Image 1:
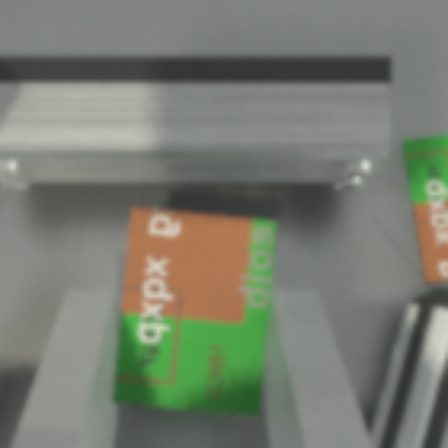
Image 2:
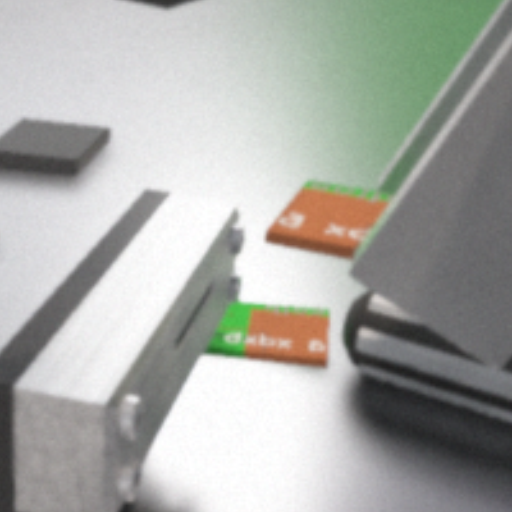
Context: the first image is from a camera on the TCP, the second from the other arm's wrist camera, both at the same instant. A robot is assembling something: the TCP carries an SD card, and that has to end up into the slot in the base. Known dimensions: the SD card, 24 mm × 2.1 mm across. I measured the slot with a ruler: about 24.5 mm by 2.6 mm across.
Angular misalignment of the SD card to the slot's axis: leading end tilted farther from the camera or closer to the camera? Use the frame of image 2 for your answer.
farther
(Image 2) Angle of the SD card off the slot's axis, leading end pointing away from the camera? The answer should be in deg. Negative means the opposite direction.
5
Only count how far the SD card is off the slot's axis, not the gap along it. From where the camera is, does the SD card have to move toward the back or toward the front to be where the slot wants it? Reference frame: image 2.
back
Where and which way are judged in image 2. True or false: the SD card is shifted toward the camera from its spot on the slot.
True
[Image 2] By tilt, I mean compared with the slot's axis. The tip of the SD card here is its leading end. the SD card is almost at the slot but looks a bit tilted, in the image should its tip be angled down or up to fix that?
its tip should be angled down.
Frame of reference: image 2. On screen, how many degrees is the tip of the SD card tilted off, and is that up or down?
3°, up
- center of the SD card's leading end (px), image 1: [204, 215]
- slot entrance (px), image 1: [208, 168]
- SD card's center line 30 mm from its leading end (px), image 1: [186, 396]
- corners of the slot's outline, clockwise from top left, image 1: [142, 166], [273, 166], [272, 170], [143, 170]
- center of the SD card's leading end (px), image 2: [286, 209]
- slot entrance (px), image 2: [196, 316]
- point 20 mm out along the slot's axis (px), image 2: [317, 335]
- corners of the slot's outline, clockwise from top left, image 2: [214, 279], [213, 293], [175, 357], [176, 342]
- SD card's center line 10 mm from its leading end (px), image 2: [350, 221]
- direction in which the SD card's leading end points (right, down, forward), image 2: [-0.93, -0.17, 0.33]
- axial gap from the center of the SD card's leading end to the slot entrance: 13.6 mm
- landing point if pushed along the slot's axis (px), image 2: [200, 198]
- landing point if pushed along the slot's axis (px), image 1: [204, 136]
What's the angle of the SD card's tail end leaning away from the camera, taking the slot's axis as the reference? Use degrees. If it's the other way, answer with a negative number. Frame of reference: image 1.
0
